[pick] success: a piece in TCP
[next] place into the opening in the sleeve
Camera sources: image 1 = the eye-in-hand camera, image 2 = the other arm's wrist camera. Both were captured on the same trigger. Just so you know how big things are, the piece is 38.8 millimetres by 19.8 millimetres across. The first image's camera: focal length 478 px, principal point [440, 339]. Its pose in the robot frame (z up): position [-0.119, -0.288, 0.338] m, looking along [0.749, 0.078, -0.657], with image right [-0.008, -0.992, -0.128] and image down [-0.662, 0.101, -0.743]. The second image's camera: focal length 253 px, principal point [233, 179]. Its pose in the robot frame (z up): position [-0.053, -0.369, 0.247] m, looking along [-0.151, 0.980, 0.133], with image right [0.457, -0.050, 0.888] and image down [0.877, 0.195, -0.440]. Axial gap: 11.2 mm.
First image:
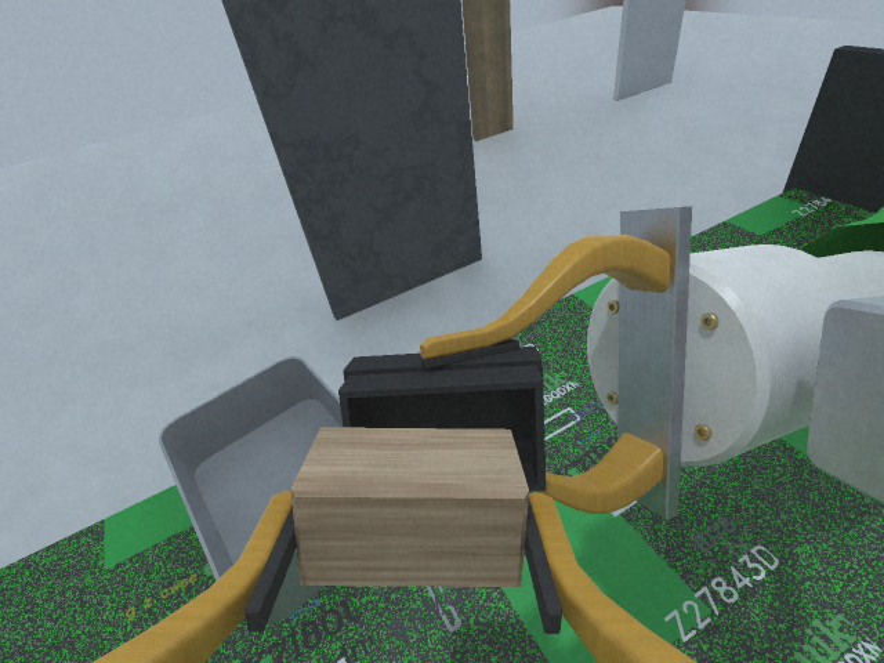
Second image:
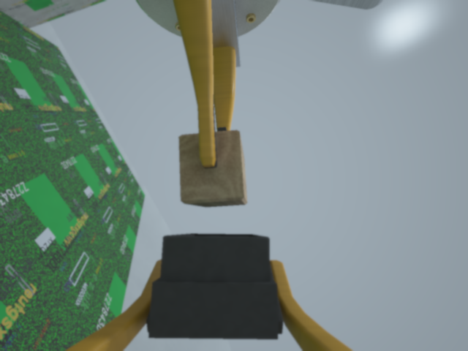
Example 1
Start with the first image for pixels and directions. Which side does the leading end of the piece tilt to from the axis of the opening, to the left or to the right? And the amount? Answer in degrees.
left, 3.9°

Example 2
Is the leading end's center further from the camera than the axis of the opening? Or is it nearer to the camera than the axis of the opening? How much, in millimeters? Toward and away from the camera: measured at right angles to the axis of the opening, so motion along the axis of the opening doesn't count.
further, 1.5 mm

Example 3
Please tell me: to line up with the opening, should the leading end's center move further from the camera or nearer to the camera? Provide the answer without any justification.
nearer

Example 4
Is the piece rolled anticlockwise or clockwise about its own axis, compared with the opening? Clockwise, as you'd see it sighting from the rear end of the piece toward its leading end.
clockwise

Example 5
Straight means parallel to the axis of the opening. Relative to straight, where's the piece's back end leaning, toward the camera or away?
It's leaning away from the camera.

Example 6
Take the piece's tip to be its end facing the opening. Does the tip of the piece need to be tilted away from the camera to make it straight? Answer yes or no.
yes
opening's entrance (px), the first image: [443, 441]
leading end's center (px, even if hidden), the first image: [416, 468]
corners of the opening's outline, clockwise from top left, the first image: [346, 398], [535, 388], [538, 484], [358, 491]
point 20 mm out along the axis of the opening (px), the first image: [438, 487]
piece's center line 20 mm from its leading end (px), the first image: [411, 532]
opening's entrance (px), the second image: [220, 234]
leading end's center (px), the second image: [220, 204]
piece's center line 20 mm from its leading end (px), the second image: [217, 153]
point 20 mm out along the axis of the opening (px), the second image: [221, 179]
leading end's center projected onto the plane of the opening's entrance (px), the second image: [219, 234]
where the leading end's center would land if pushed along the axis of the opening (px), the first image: [420, 444]
